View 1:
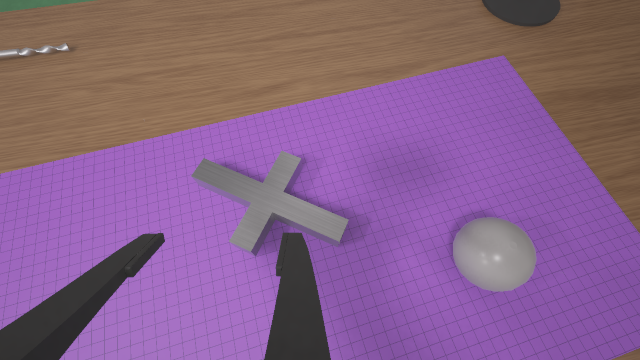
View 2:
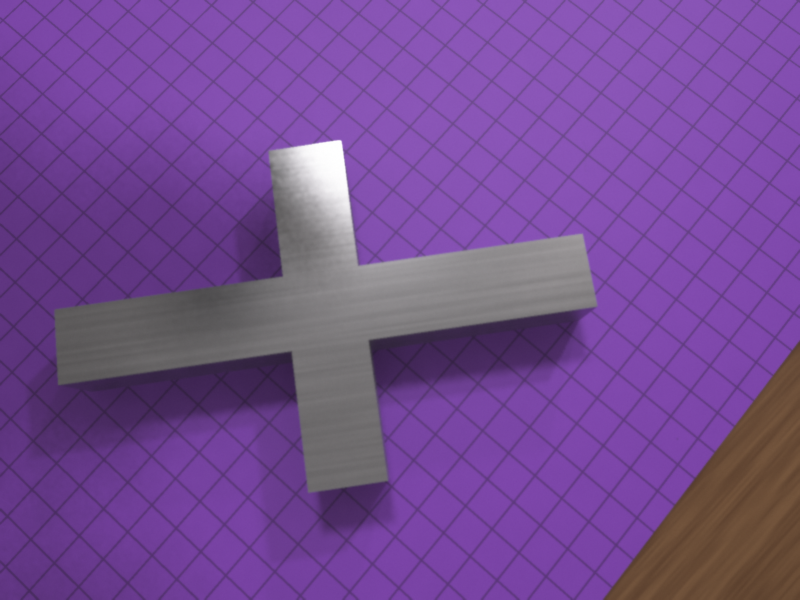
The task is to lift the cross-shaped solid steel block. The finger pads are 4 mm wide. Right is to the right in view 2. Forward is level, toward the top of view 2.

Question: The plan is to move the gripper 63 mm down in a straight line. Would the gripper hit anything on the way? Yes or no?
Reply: No
